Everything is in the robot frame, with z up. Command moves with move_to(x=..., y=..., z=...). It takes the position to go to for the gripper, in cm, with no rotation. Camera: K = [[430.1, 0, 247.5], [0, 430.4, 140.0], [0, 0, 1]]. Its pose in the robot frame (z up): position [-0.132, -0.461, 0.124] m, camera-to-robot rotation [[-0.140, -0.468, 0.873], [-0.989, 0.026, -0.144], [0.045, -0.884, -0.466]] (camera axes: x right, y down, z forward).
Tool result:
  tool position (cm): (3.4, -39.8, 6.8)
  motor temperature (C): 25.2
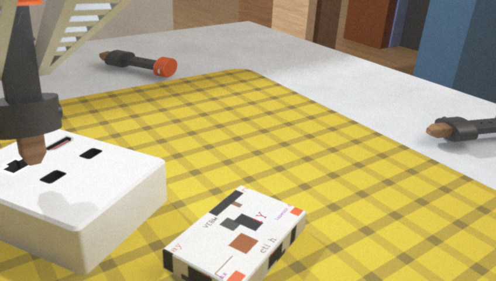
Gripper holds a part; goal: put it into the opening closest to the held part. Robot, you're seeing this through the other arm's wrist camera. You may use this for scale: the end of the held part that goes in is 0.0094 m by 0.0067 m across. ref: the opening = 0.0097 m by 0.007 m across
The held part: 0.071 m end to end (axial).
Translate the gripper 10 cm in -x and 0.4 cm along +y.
move_to(x=-6.6, y=-39.4, z=6.8)
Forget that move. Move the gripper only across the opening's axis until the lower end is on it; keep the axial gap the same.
move_to(x=3.7, y=-40.3, z=6.8)
